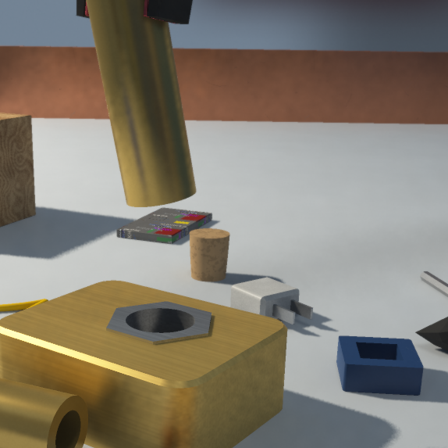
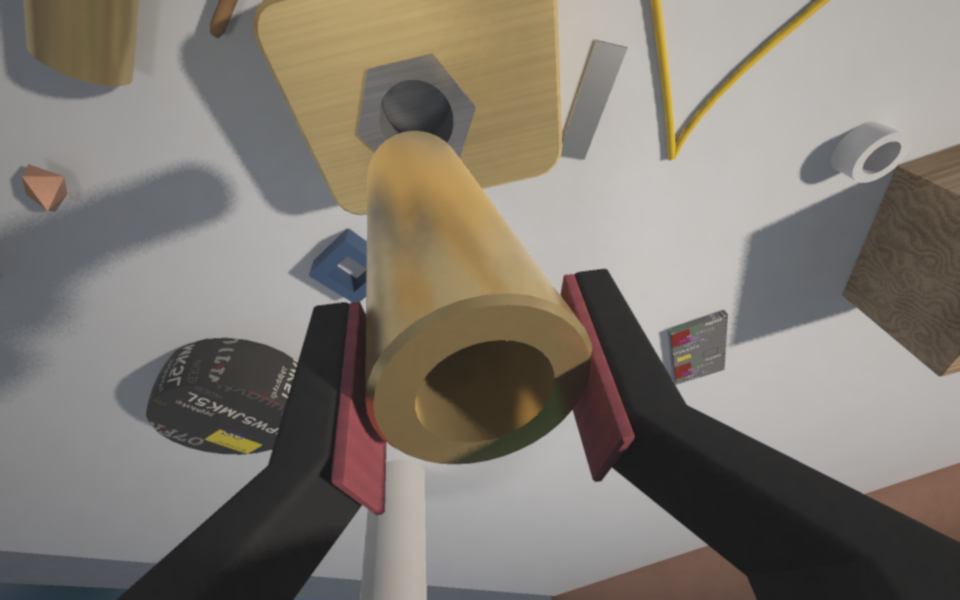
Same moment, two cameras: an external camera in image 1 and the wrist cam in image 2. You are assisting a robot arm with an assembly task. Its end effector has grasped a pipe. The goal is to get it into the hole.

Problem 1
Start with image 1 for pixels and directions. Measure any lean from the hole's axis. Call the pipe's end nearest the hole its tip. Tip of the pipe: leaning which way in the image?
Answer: Right
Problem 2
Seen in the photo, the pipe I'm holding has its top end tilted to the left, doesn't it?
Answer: Yes
